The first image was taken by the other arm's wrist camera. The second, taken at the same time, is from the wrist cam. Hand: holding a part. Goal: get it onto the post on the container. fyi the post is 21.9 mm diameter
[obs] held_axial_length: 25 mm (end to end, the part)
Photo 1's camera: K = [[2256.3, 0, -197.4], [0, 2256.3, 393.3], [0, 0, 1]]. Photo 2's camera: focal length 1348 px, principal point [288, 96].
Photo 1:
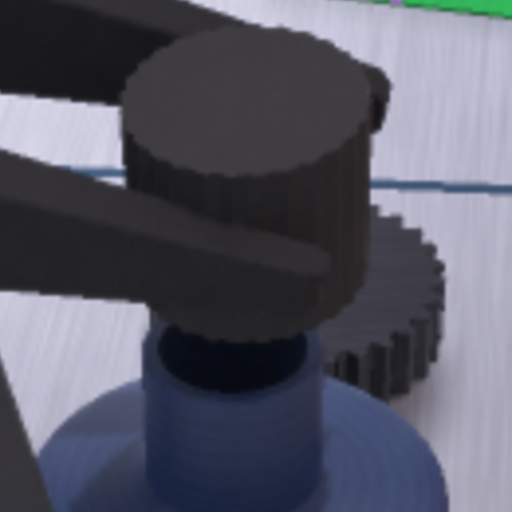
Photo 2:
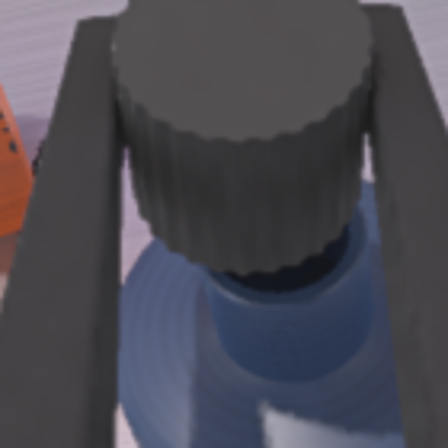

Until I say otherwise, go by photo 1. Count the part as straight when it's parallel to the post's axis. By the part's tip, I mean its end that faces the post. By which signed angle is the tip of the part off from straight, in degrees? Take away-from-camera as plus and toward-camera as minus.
+5.2°

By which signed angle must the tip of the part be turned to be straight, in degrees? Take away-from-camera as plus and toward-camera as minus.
-5.2°

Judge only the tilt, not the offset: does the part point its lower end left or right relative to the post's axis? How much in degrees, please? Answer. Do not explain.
right, 1.1 degrees
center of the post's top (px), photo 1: [232, 346]
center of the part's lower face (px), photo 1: [248, 263]
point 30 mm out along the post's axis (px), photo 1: [231, 137]
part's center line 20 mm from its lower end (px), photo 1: [245, 129]
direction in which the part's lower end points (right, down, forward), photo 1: [0.16, 0.71, 0.68]
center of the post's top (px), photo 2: [279, 231]
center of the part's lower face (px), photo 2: [247, 175]
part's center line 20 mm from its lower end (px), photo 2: [243, 66]
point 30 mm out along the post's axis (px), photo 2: [252, 78]
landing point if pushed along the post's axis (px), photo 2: [257, 225]
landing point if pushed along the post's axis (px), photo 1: [248, 334]

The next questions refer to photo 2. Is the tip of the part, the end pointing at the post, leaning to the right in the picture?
No

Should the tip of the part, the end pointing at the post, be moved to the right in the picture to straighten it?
Yes

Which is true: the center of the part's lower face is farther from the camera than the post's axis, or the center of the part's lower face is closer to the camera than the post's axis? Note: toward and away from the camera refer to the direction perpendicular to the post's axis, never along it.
farther

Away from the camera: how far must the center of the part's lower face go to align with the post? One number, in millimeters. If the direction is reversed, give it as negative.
-2
